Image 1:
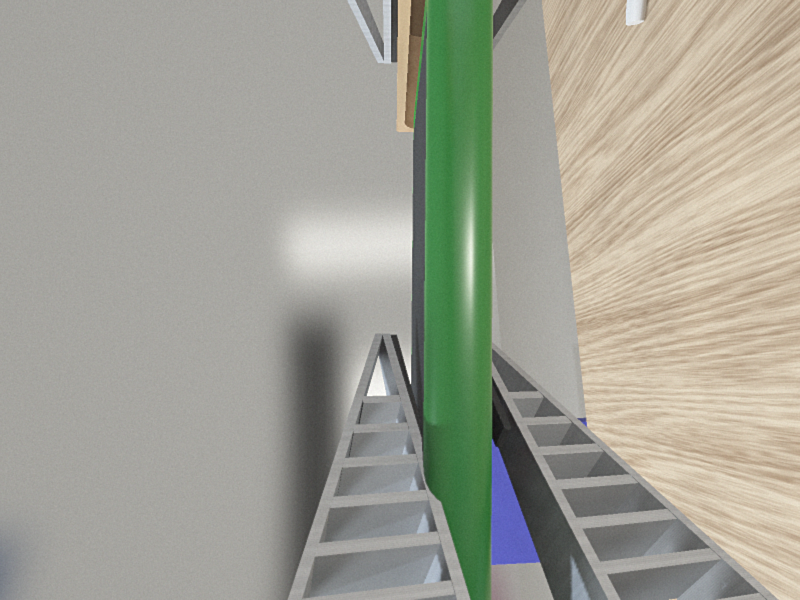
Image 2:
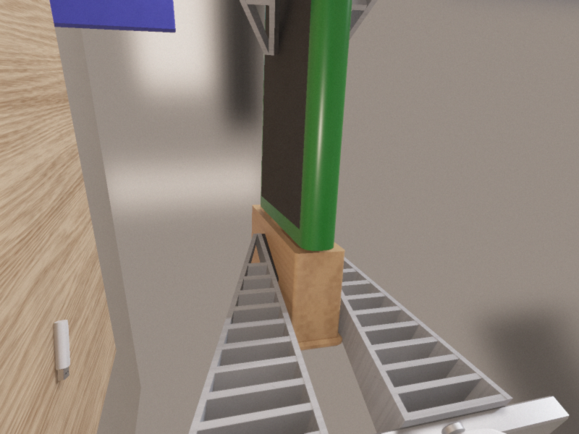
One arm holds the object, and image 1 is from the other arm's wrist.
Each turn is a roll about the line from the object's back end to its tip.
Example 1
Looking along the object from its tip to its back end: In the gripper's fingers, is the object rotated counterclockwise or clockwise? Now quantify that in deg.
clockwise, 13.8°
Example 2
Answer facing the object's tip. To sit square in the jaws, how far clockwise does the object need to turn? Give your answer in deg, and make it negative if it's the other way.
-13.8
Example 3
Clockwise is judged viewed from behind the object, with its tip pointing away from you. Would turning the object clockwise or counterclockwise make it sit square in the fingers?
clockwise
